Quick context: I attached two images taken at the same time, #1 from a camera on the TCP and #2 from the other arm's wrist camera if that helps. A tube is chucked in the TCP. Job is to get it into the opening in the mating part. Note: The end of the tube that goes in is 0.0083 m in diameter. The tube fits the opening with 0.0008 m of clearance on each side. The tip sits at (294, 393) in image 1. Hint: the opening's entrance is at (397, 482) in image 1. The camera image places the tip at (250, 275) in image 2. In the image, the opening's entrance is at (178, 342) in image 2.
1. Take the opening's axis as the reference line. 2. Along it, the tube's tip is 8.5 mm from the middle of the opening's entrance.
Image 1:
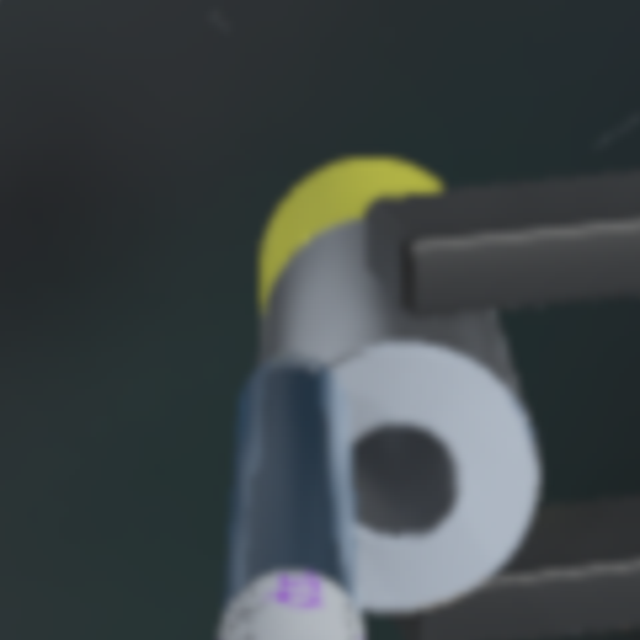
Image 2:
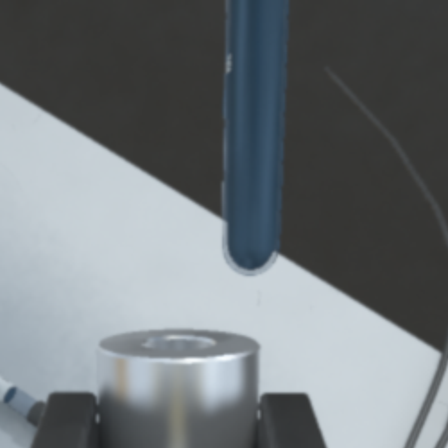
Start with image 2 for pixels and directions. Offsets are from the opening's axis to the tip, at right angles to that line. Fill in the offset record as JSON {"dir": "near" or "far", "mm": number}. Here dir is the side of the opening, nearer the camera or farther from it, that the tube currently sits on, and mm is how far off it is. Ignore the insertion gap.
{"dir": "far", "mm": 8.8}
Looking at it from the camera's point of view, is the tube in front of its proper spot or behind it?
behind
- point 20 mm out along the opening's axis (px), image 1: (410, 571)
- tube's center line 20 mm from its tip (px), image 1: (293, 480)
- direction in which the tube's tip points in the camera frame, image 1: [0.04, -0.48, 0.88]
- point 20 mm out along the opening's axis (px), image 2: (178, 195)
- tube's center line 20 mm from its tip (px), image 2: (253, 131)
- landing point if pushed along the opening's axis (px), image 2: (248, 332)
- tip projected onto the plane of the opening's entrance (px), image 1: (293, 362)
